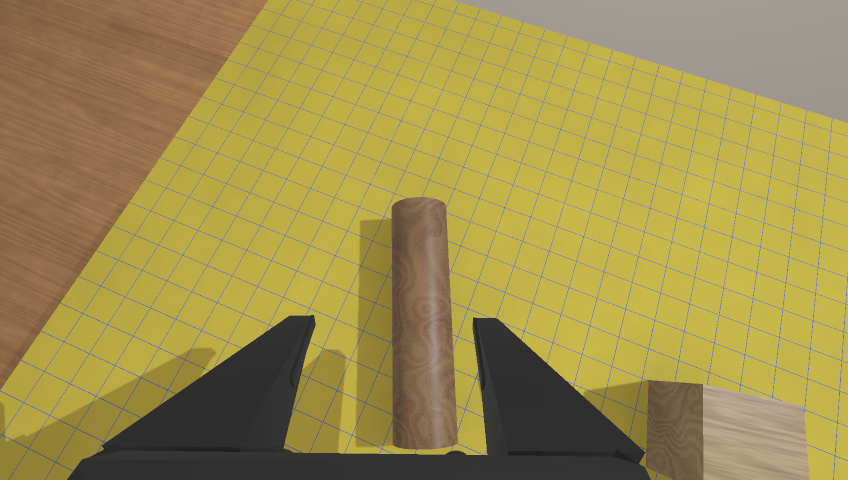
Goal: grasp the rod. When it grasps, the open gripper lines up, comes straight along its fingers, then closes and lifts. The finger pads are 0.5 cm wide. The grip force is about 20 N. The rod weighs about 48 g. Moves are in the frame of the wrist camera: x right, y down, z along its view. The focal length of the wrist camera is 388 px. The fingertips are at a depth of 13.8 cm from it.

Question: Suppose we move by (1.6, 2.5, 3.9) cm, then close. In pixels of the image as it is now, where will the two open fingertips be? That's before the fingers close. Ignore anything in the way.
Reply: (375, 355) and (497, 357)

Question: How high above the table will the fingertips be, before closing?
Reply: 2.7 cm

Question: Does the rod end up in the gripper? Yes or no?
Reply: No
